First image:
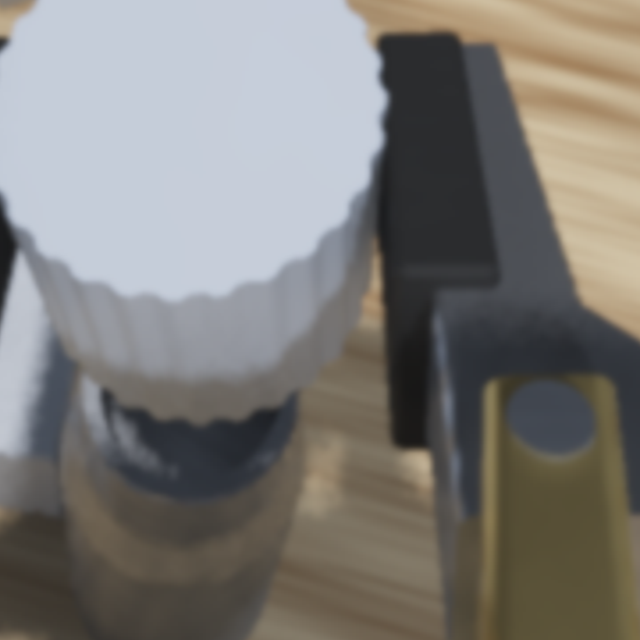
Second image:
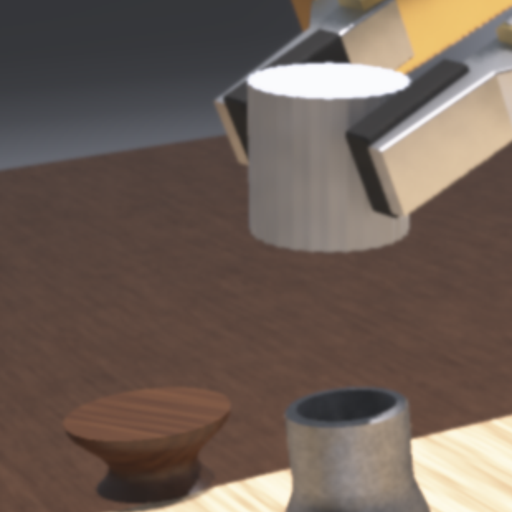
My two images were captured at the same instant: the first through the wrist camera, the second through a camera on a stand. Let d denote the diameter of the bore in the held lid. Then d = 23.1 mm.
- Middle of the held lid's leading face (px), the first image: [207, 247]
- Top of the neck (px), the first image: [191, 383]
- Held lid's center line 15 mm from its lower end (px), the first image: [195, 168]
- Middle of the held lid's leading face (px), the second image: [329, 228]
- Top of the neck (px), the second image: [346, 405]
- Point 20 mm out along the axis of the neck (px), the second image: [336, 296]
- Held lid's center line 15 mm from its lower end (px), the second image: [329, 144]
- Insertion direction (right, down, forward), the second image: [0.07, 0.95, 0.30]
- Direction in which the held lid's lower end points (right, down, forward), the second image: [-0.02, 0.94, 0.35]
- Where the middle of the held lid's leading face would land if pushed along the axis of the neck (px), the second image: [345, 405]
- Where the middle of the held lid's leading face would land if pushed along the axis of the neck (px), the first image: [193, 382]
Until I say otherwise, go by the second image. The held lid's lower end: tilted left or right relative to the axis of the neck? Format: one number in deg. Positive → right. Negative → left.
-5
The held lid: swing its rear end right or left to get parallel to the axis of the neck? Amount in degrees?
5° left
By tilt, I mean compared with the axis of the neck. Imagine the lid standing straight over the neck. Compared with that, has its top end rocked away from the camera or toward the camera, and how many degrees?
Toward the camera, 4 degrees.
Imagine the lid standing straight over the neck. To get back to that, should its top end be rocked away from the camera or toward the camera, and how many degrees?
Away from the camera, 4 degrees.
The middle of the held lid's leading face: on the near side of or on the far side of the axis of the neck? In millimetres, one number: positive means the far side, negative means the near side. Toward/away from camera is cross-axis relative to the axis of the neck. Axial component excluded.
0.1
